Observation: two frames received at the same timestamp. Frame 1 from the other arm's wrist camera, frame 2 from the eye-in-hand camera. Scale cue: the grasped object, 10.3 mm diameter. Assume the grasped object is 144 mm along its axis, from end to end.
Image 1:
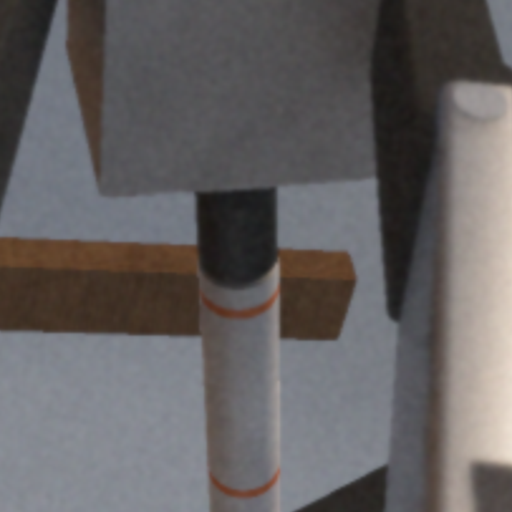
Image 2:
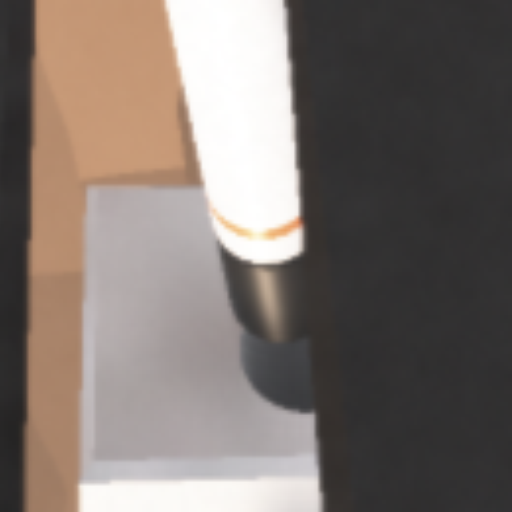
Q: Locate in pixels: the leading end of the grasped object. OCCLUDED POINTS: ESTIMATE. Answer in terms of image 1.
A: (235, 174)
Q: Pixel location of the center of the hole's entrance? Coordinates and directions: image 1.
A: (252, 136)
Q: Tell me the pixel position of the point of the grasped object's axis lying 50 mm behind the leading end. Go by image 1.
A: (243, 446)
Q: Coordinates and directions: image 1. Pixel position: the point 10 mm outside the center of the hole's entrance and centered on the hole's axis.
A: (247, 206)
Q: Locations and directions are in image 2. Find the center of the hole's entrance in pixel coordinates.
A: (303, 351)
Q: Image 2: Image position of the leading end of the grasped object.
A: (283, 295)
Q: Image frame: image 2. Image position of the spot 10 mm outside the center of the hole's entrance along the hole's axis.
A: (304, 282)
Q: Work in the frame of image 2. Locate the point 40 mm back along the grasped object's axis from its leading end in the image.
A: (235, 33)
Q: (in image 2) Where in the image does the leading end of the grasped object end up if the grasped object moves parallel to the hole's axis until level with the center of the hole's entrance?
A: (282, 339)
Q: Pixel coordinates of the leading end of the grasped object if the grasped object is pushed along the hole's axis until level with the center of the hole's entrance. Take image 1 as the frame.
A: (239, 128)
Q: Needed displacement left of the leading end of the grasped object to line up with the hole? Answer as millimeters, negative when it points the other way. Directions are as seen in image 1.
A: -2
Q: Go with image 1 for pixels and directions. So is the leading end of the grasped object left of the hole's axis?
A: Yes
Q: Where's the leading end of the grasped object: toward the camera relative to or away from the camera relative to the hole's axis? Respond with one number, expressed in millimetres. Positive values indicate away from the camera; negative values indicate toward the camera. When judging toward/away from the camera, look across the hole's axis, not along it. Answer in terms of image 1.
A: +2
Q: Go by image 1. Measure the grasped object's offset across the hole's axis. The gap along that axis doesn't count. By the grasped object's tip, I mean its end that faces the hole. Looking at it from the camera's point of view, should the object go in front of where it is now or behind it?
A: front
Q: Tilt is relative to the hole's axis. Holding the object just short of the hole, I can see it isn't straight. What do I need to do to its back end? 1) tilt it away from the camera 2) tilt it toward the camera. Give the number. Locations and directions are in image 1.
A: 2
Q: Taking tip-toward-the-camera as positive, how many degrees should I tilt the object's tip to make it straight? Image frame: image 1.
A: -8 degrees
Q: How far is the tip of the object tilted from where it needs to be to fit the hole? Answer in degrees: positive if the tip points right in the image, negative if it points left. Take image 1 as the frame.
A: -4°
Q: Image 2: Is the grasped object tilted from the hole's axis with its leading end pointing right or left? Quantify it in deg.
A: Right, 6°
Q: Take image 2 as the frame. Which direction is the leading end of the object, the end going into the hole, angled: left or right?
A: right
